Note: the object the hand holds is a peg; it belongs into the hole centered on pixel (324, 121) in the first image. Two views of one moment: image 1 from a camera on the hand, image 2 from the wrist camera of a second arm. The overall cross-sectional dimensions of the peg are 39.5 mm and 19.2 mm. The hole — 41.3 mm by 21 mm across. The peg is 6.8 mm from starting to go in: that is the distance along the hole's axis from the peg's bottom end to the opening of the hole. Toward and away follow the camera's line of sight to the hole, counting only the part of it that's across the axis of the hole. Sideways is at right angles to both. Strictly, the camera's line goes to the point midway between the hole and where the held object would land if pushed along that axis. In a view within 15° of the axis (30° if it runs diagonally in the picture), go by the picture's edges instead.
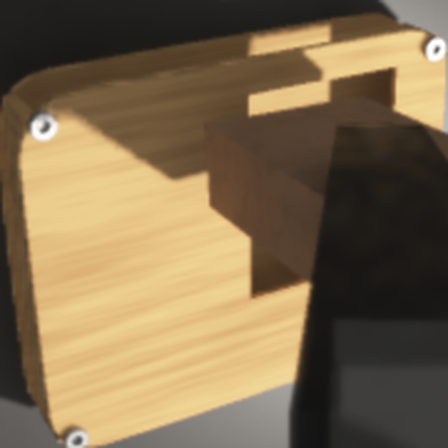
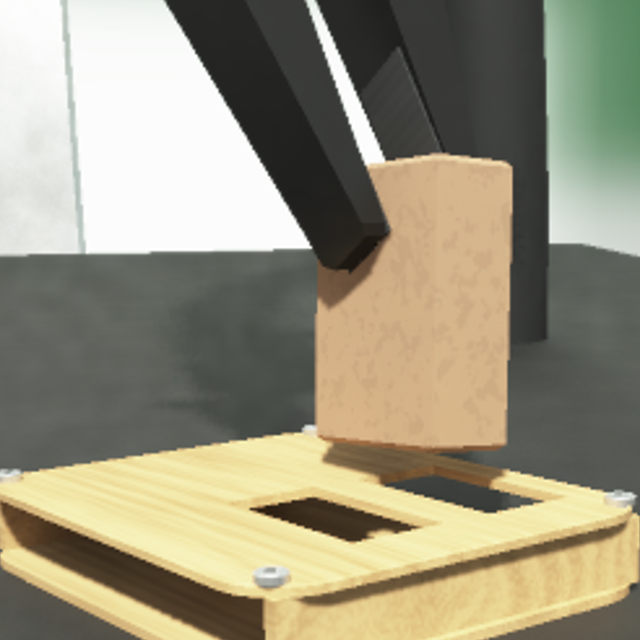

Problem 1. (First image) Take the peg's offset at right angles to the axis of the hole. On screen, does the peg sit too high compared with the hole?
No
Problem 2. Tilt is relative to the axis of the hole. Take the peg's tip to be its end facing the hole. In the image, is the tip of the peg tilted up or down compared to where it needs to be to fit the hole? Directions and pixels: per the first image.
down
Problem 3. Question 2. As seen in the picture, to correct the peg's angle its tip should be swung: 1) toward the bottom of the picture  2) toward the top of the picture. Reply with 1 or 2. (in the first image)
2
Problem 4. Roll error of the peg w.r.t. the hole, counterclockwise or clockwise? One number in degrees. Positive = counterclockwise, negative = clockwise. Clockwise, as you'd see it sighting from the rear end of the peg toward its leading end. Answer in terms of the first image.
0
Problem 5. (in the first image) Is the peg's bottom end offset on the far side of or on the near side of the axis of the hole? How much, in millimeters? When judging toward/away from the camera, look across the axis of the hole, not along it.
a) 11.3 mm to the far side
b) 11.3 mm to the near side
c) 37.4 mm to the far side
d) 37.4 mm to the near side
b
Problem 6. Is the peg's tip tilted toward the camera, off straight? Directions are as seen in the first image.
No.
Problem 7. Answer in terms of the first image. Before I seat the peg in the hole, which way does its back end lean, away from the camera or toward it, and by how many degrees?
Toward the camera, by 7 degrees.
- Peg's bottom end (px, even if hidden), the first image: (285, 148)
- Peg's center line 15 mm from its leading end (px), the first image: (316, 167)
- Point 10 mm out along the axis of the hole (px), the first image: (348, 135)
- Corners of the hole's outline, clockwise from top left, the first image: (248, 95), (396, 66), (393, 145), (249, 180)
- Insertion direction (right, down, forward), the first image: [-0.55, -0.36, 0.76]
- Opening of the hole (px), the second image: (459, 487)
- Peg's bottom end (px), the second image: (407, 445)
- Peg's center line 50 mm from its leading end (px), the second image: (411, 200)
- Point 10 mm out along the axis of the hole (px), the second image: (459, 439)
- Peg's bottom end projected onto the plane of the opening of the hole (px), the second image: (408, 477)
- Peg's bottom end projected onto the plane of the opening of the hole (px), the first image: (269, 138)
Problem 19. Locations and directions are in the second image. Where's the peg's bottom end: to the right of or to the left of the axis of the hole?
Left
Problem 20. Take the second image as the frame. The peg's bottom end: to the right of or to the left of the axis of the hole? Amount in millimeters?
Left, 10.5 mm
